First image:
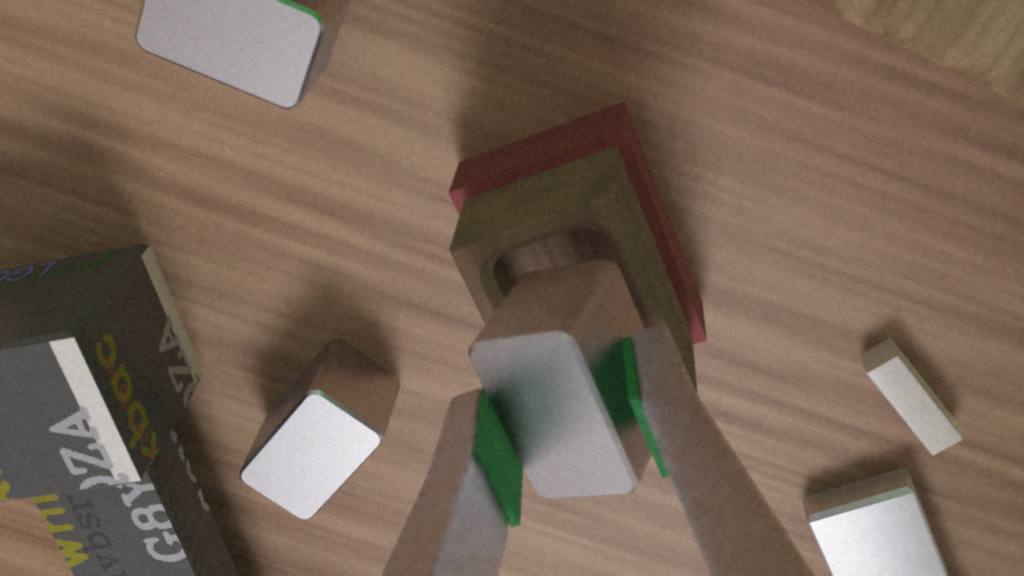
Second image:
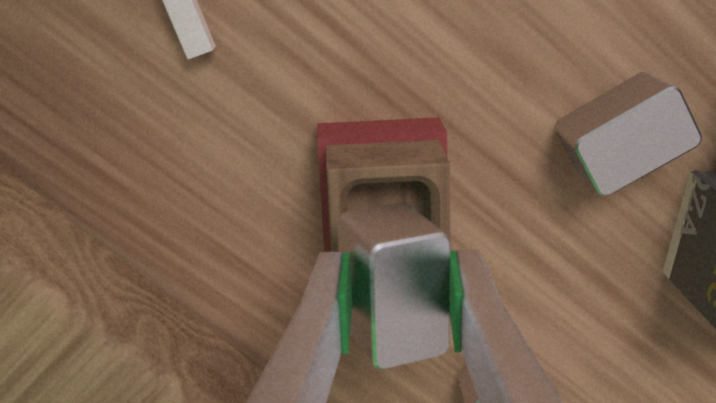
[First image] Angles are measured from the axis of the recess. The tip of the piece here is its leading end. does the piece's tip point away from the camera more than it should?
no
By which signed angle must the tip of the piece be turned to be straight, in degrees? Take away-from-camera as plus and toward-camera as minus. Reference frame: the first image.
+7°
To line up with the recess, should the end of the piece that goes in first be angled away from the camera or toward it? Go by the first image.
away
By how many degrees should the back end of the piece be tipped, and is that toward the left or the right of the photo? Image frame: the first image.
17°, toward the right.
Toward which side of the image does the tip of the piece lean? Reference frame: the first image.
Right
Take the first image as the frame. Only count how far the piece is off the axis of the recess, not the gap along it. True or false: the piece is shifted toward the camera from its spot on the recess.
True
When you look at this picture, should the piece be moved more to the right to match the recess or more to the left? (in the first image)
left
